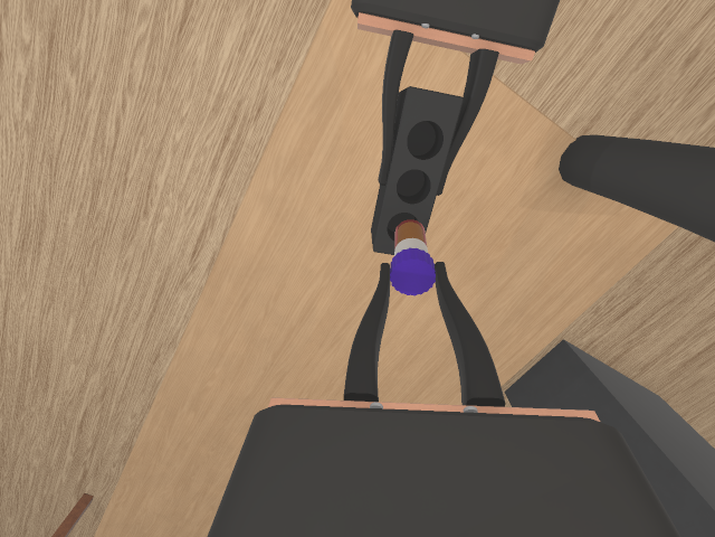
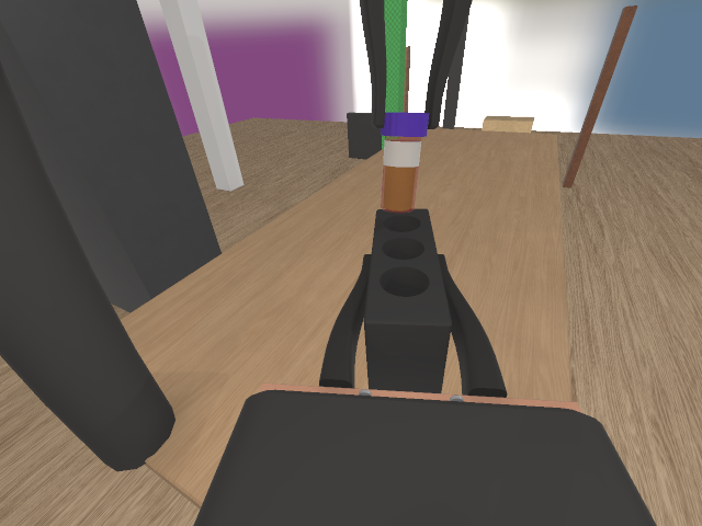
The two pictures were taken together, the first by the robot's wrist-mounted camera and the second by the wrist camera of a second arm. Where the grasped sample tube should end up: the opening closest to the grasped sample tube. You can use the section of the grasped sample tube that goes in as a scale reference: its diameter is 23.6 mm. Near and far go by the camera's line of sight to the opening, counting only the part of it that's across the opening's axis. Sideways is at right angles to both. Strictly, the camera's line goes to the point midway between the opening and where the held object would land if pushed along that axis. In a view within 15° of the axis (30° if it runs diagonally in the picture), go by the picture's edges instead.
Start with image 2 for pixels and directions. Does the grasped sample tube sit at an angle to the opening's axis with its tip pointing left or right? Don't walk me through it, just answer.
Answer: Left
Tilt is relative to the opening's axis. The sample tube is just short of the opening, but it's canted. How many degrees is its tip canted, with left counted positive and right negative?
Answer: +4°
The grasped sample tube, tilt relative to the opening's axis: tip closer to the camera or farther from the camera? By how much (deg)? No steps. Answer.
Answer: Closer, 10 degrees
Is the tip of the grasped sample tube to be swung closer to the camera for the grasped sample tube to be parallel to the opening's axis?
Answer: No
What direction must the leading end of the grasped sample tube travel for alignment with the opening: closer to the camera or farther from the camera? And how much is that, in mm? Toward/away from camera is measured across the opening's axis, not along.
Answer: Farther, 1.3 mm
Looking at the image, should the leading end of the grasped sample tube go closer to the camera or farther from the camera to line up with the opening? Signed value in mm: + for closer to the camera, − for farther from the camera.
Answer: -1.3
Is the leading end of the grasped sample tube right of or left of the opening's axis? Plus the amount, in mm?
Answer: Left, 3.5 mm
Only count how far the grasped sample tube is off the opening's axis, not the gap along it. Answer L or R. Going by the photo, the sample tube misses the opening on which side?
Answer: L
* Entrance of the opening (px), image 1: x=403, y=228
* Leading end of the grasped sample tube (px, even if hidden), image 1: x=409, y=232
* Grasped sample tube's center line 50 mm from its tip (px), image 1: x=412, y=268
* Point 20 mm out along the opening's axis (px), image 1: x=406, y=236
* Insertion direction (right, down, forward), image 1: [0.00, -0.44, 0.90]
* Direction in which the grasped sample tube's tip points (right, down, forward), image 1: [0.10, -0.57, 0.81]
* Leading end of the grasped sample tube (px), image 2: x=397, y=208
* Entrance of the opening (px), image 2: x=401, y=223
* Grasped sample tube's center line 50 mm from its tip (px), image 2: x=403, y=132
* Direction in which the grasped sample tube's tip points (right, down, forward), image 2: [-0.02, 0.91, 0.42]
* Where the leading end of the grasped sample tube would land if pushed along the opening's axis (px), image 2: x=397, y=224
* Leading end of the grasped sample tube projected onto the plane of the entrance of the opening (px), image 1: x=407, y=227
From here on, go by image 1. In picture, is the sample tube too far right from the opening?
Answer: Yes
